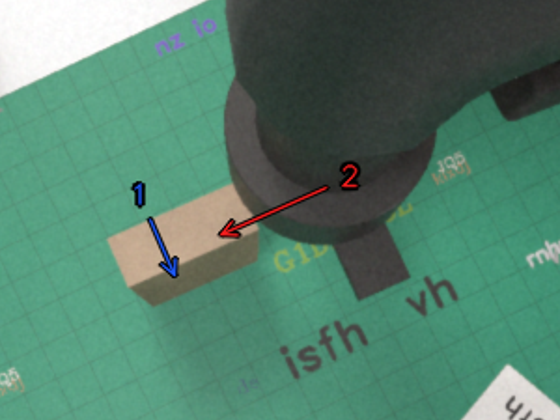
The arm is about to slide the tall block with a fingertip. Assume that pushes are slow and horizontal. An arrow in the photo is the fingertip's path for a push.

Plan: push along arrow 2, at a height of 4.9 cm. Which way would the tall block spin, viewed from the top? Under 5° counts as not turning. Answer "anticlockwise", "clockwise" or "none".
none
